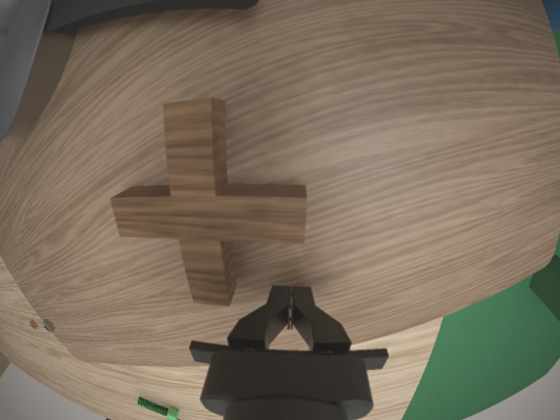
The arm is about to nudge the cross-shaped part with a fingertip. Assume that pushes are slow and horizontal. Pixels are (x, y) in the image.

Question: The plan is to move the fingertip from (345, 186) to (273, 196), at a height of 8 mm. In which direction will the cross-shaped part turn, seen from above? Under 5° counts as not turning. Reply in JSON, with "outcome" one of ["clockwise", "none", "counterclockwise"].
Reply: {"outcome": "none"}

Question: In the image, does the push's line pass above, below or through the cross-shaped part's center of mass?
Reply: Through it

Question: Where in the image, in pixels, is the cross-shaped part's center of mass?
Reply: (202, 210)

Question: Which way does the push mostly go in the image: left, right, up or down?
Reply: left
